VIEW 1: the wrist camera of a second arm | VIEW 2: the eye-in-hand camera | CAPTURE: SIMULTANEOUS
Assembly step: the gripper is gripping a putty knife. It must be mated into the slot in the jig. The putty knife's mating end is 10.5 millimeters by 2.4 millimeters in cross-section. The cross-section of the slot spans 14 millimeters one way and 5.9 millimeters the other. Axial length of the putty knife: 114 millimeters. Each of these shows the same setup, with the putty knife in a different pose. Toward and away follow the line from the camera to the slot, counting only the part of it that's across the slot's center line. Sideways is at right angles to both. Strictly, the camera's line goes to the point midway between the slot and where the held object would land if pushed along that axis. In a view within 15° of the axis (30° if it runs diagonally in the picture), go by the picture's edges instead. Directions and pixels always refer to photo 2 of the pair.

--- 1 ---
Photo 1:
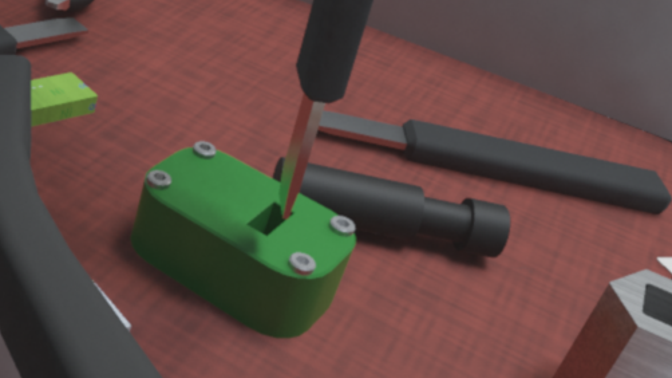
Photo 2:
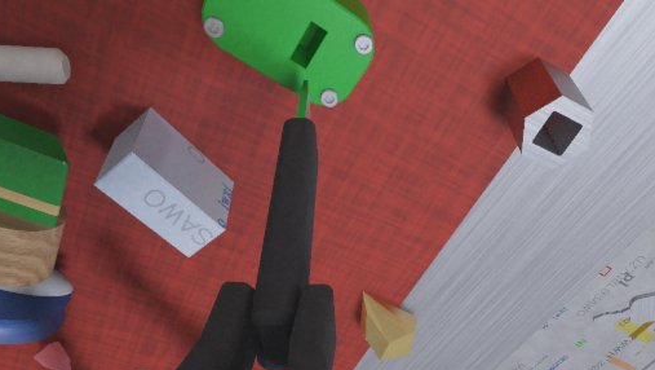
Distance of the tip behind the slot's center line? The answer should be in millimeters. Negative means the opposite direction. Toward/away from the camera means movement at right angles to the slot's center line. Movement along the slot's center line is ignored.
11

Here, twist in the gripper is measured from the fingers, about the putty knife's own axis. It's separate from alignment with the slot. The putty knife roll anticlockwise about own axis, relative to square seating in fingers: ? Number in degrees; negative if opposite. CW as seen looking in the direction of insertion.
0

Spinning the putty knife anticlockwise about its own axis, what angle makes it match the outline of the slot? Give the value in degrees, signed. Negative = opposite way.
-34
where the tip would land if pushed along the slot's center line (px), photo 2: (307, 80)
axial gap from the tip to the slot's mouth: 12 mm

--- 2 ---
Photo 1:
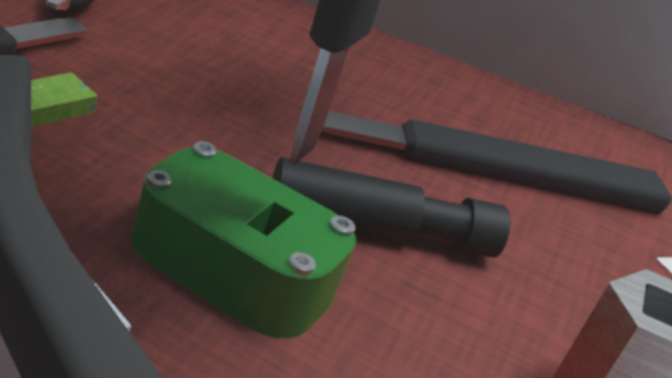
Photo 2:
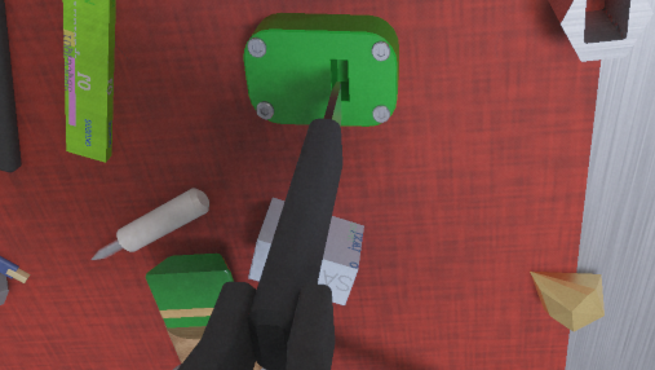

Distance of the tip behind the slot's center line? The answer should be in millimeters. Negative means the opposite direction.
-2

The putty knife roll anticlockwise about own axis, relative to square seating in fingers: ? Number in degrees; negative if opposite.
0

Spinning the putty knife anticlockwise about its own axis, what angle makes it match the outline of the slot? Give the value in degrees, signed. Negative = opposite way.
0
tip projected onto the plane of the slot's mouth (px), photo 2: (344, 75)
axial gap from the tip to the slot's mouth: 19 mm

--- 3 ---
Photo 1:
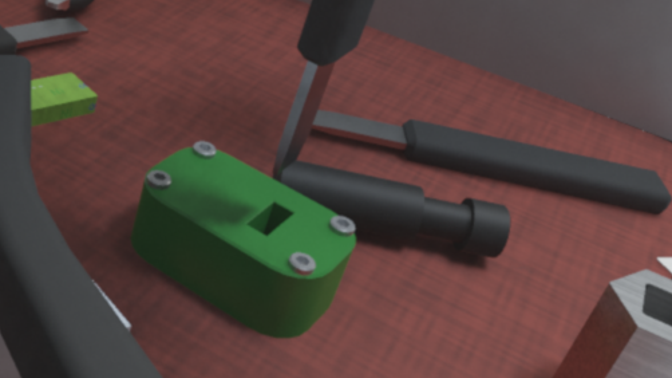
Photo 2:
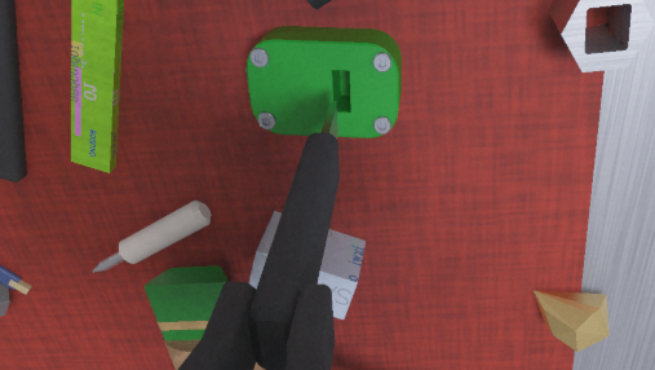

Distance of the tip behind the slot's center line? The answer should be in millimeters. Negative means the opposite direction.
2

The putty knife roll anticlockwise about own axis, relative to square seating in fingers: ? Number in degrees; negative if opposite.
0

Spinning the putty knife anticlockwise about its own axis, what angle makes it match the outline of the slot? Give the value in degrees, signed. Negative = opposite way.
0
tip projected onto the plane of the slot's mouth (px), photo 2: (342, 99)
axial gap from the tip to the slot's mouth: 17 mm
